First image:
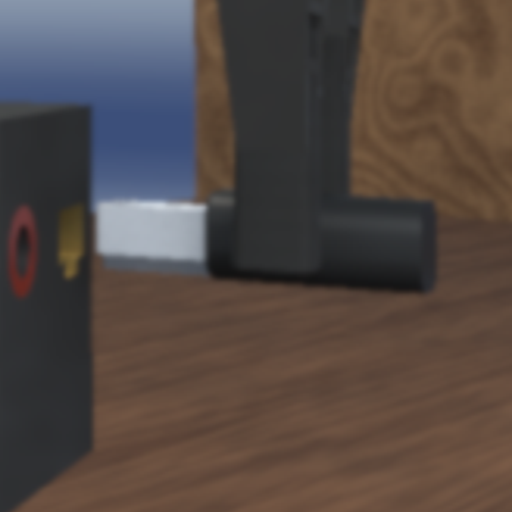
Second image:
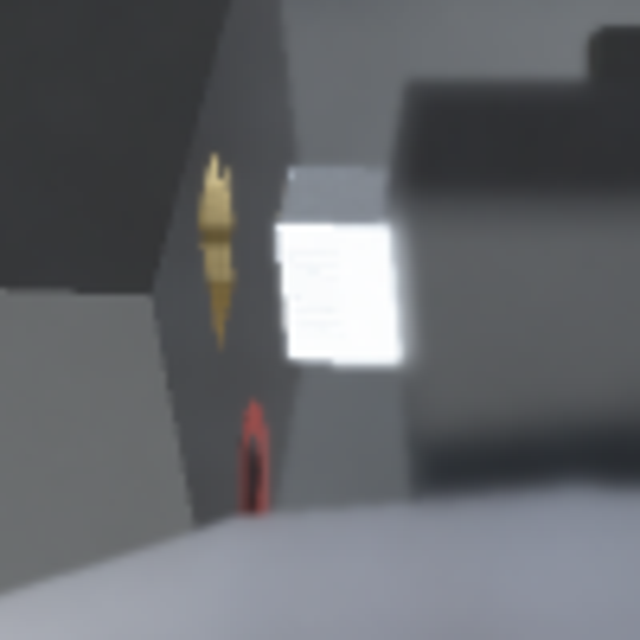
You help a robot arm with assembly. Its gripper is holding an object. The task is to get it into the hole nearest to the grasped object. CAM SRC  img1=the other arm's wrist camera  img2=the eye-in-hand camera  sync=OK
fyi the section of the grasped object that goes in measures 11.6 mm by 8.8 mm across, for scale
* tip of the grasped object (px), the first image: x=108, y=226
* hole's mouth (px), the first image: x=71, y=233
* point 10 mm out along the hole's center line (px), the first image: x=142, y=237
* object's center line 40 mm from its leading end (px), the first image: x=411, y=245
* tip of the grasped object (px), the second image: x=288, y=262
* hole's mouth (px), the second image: x=216, y=250
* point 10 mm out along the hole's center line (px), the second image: x=360, y=254
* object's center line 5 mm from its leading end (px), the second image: x=361, y=265
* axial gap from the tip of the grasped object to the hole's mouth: 5.2 mm
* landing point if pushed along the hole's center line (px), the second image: x=213, y=260
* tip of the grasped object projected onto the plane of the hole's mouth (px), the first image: x=71, y=224

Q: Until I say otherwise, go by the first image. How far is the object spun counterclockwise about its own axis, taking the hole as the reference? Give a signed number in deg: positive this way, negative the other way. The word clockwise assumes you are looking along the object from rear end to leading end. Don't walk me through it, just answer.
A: -3

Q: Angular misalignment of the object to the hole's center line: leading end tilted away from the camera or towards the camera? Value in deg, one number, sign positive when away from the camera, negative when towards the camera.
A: 1

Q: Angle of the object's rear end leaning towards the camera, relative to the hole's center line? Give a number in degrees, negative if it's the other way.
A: 1
